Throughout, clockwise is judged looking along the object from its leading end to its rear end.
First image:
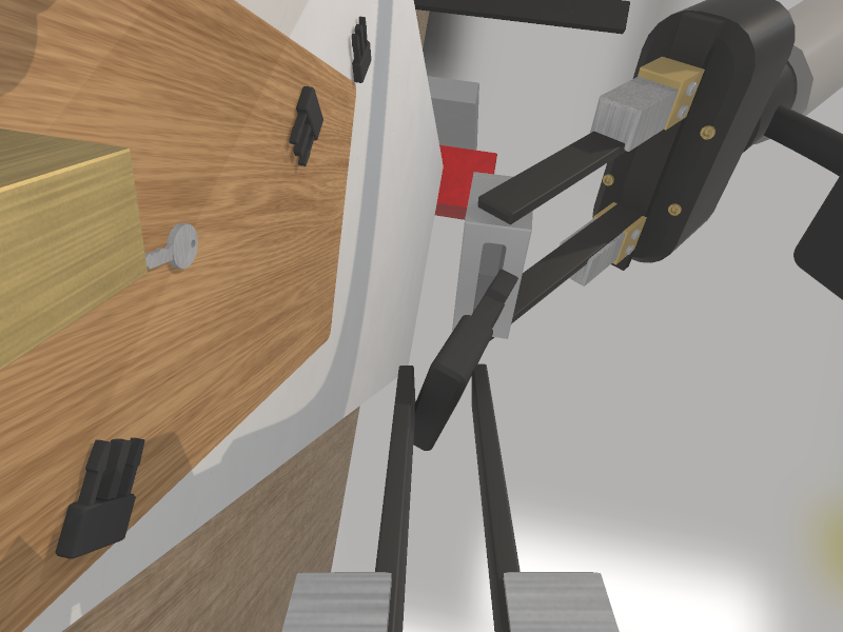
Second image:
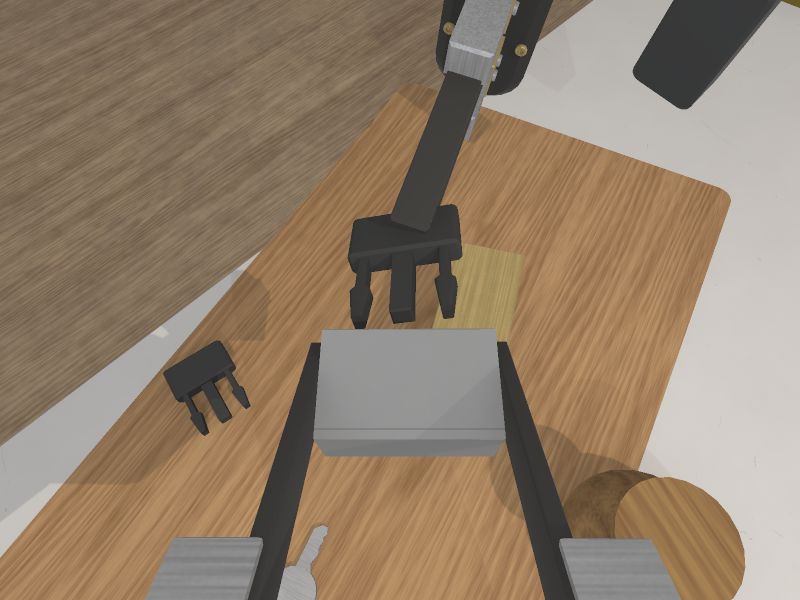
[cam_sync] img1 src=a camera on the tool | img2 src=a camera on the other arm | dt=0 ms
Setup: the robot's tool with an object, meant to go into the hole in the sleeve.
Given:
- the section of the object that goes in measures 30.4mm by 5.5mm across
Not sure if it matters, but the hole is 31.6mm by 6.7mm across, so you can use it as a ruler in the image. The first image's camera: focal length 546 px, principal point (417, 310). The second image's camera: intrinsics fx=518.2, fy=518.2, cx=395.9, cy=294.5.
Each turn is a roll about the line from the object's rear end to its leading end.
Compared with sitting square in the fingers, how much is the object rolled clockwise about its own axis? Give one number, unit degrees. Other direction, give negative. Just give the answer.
-17
